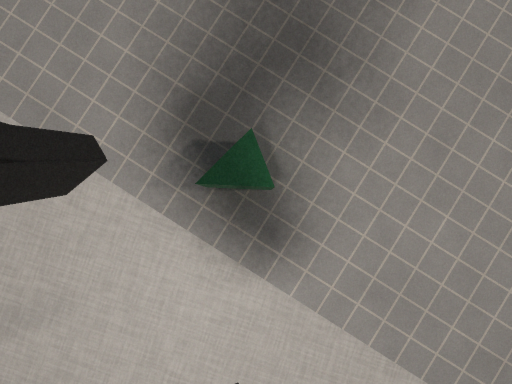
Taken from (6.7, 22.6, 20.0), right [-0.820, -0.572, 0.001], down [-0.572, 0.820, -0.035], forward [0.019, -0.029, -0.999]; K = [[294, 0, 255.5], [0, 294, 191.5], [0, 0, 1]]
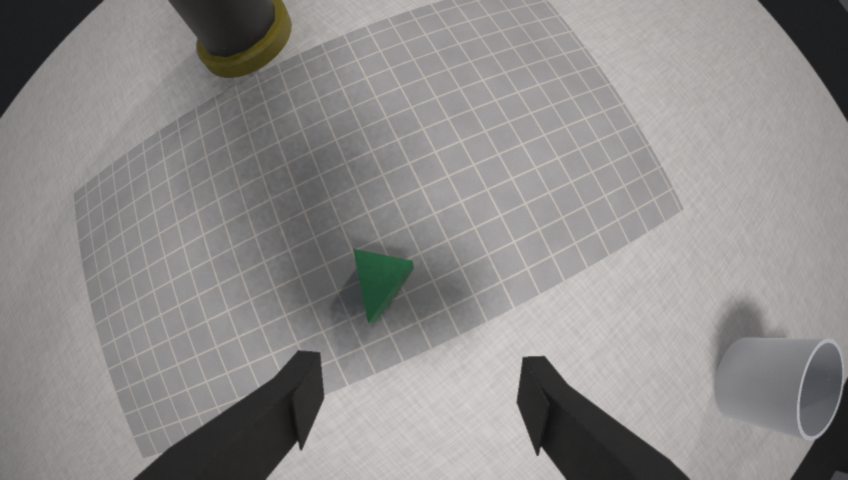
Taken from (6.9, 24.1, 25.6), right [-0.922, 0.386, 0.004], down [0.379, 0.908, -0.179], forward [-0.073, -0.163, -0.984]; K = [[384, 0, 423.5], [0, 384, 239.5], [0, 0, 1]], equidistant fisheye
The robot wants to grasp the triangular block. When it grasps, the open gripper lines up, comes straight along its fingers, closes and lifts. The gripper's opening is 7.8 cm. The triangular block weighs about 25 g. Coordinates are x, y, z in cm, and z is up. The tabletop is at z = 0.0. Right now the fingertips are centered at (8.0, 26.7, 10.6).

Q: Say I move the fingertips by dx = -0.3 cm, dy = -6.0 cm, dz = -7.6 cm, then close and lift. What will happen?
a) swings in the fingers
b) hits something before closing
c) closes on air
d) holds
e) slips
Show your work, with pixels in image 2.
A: Open fingertips: (323, 260) and (452, 263)
Their height above the table: 3.0 cm
Way in: clear.
The fingers overlap it by 1.4 cm from their tips.
Width at the pads: 3.4 cm
Once gripped, the pads press on it head-on.
Weight: about 25 g
Center of mass: (381, 280)
The pads can hold that.
Answer: d

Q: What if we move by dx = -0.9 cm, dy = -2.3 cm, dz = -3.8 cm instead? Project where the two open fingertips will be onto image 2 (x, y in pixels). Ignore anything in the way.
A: (341, 314) and (499, 317)

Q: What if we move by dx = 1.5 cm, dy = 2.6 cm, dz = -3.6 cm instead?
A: (335, 421) and (493, 425)

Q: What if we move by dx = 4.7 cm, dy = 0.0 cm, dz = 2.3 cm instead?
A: (202, 419) and (408, 446)

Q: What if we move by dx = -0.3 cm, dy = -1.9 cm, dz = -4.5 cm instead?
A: (335, 325) and (488, 329)

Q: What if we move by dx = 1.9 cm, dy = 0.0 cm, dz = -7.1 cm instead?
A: (324, 366) and (459, 371)

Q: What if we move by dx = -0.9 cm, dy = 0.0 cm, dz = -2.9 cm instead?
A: (355, 359) and (521, 361)

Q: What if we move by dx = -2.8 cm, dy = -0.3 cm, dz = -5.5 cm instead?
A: (393, 335) and (537, 335)

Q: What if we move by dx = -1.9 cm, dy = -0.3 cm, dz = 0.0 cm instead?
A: (362, 352) and (557, 353)
